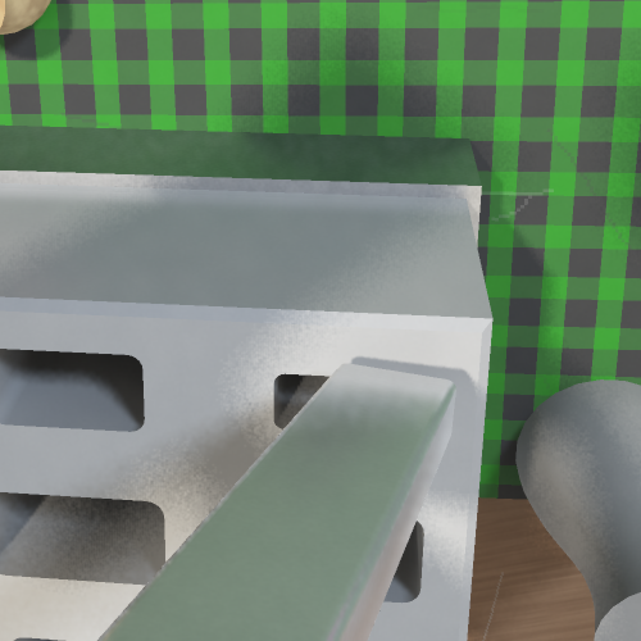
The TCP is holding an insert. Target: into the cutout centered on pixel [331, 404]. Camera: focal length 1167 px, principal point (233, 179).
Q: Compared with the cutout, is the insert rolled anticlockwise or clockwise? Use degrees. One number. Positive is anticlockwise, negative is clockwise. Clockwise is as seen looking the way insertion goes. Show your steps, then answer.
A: Across its tip, its midline runs from (335, 391) to (454, 411)
Matched to the cutout, that would run from (335, 393) to (454, 409)
So it's rolled about 2° clockwise
Answer: -2
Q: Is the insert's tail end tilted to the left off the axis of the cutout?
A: Yes
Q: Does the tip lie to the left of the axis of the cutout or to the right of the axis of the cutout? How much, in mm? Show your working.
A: Tip at (394, 401), cutout at (331, 404)
Gap along the axis ≈ 9.2 mm
Pushed straight in, it lands at (392, 369)
Its miss has a component of 60.6 px to the right
Scale that way ≈ 6.64 px/mm
Offset = 60.6 / 6.64 = 9.1 mm
Answer: 9.1 mm right
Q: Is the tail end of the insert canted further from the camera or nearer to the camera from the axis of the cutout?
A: Nearer
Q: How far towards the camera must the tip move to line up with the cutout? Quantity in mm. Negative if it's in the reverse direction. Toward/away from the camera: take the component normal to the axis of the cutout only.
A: -6.4
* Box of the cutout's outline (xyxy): [273, 373, 391, 435]
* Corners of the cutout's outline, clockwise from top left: (273, 373), (391, 379), (389, 435), (273, 428)
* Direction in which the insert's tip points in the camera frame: [0.30, -0.09, 0.95]
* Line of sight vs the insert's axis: 18°
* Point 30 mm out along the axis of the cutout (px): (325, 526)
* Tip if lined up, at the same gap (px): (329, 437)
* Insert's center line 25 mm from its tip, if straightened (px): (398, 507)
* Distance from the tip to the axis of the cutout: 11.1 mm
